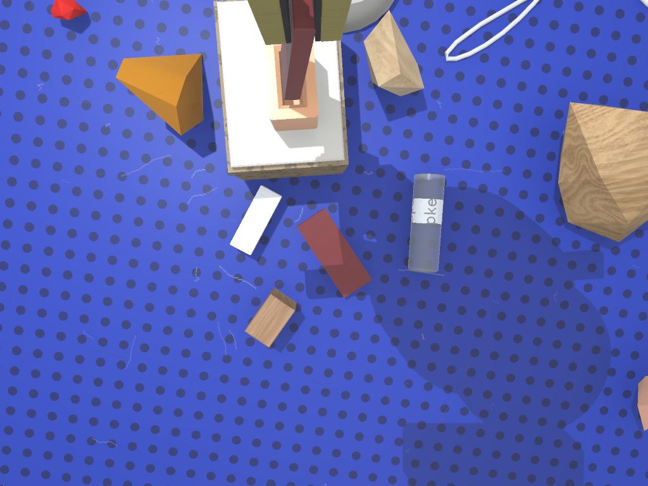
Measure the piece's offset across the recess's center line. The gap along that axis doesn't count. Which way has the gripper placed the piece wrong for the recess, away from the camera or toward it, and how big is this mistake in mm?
Toward the camera, 1 mm.
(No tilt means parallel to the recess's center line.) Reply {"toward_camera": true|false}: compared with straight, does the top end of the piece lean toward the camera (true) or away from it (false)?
{"toward_camera": false}
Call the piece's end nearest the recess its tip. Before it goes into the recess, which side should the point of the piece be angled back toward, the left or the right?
It should be angled back toward the right.
